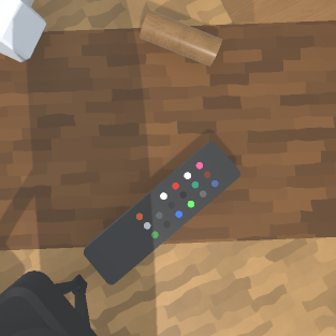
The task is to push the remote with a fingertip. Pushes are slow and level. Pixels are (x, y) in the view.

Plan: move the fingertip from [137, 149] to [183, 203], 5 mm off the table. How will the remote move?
It slides, and turns clockwise by about 25° (seen from above).
